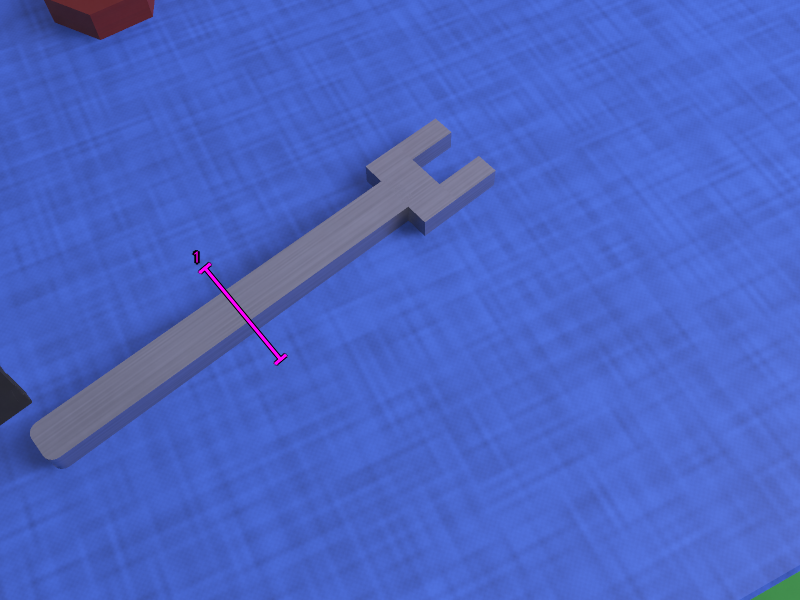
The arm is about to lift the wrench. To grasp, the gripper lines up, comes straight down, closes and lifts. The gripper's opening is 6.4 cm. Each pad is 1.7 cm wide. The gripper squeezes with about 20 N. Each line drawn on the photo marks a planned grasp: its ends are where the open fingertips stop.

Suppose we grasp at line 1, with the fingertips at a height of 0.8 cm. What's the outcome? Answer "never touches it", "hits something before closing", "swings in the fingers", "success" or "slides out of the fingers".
success
